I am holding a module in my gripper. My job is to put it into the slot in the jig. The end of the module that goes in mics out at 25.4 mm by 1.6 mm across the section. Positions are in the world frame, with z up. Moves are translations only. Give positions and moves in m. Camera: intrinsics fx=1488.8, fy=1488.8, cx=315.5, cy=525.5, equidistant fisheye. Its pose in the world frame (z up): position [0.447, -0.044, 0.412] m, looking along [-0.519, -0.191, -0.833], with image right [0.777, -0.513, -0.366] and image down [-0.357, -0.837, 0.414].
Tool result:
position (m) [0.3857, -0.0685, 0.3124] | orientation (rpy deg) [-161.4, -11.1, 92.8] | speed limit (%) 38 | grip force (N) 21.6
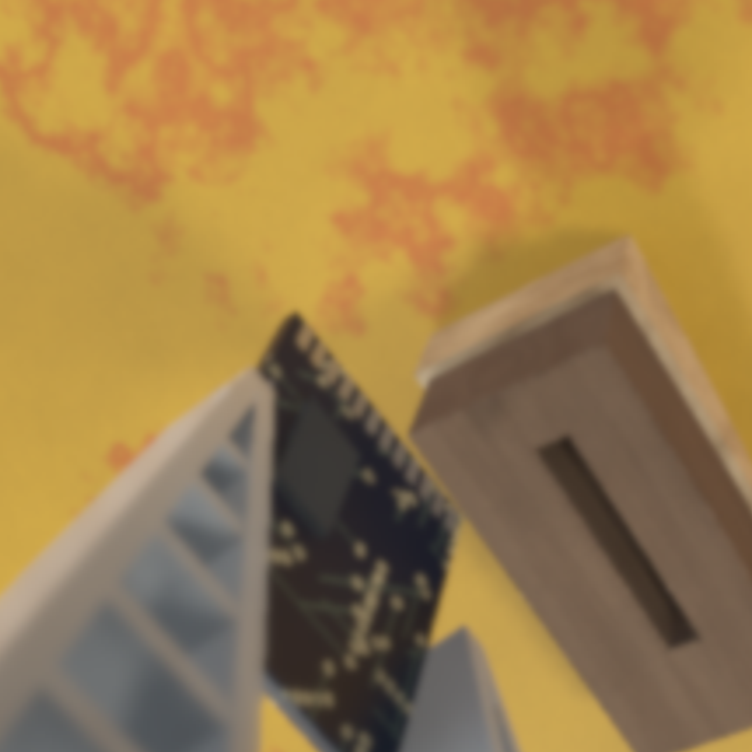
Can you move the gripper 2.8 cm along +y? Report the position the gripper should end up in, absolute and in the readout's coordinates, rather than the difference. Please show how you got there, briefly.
Now at [0.3857, -0.0685, 0.3124]
Move by [0.0000, 0.0280, 0.0000]
x: 0.3857 + 0.0000 = 0.3857
y: -0.0685 + 0.0280 = -0.0405
z: 0.3124 + 0.0000 = 0.3124
So: [0.3857, -0.0405, 0.3124]

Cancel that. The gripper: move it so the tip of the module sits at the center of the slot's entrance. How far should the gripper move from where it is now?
[0.0093, -0.0250, -0.0136]
